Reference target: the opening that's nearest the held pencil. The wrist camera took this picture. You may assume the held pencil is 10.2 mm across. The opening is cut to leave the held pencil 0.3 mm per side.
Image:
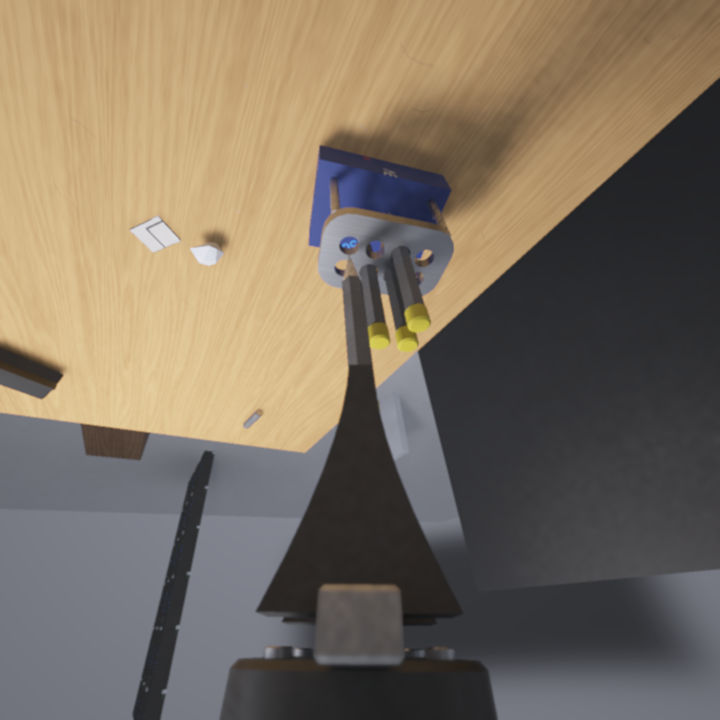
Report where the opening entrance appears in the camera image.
(349, 245)
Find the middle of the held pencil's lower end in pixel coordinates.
(349, 255)
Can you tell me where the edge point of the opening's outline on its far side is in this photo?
(350, 254)
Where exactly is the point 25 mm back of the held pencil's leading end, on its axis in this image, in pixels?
(352, 286)
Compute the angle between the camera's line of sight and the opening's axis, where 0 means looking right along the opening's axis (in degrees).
33
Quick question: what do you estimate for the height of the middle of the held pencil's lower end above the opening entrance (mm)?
3
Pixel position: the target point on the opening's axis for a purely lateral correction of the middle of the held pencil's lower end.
(349, 248)
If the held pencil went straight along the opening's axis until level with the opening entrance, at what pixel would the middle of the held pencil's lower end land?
(348, 252)
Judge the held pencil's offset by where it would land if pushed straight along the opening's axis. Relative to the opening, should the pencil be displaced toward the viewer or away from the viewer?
Toward the viewer
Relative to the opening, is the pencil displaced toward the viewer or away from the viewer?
Away from the viewer
